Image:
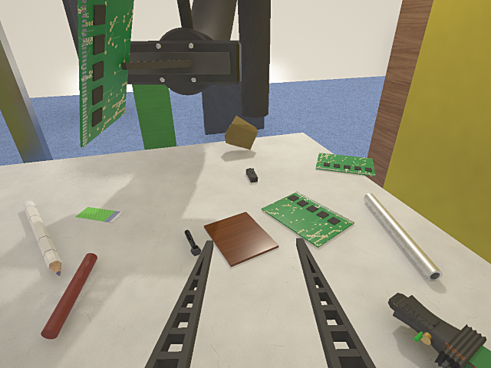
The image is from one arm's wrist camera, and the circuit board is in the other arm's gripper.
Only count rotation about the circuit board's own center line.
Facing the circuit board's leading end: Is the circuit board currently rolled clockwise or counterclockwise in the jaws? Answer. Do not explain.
Clockwise
